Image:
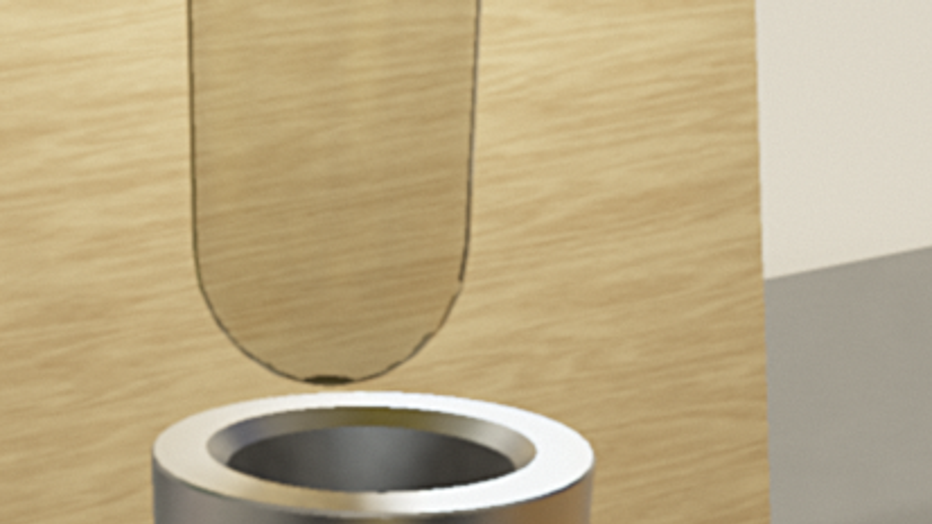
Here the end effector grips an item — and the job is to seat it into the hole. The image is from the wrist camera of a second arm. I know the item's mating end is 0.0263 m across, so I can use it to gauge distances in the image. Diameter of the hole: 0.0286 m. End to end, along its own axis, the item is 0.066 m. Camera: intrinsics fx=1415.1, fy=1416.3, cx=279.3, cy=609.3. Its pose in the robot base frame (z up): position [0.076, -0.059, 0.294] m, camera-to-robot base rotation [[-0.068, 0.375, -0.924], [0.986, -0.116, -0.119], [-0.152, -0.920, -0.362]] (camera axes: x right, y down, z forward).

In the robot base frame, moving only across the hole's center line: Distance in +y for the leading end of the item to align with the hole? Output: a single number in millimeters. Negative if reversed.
4.2
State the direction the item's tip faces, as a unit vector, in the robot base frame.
[0.00, -0.15, -0.99]
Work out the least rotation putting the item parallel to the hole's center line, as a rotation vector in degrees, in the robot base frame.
[0, 0, 0]
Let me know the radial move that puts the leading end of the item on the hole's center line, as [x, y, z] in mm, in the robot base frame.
[1.9, 4.2, -0.7]
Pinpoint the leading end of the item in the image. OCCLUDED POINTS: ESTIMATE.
[328, 380]
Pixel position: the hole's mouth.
[371, 444]
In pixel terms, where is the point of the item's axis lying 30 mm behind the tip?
[333, 52]
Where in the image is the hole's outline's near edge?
[372, 487]
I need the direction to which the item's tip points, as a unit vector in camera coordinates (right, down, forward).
[0.00, 0.93, 0.38]
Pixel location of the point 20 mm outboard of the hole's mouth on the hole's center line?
[376, 235]
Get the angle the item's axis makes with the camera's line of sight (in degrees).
77 degrees
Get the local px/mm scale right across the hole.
10.2
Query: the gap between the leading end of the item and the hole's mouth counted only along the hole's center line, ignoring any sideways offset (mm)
5.8 mm
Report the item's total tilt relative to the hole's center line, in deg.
0 degrees
